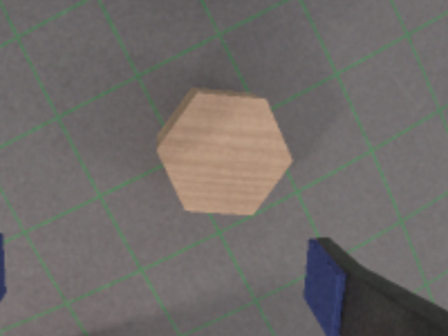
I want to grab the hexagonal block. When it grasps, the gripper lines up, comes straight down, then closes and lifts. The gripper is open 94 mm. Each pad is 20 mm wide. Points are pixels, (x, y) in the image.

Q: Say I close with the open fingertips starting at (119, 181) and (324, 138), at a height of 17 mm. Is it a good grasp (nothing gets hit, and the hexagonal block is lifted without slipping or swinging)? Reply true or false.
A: true
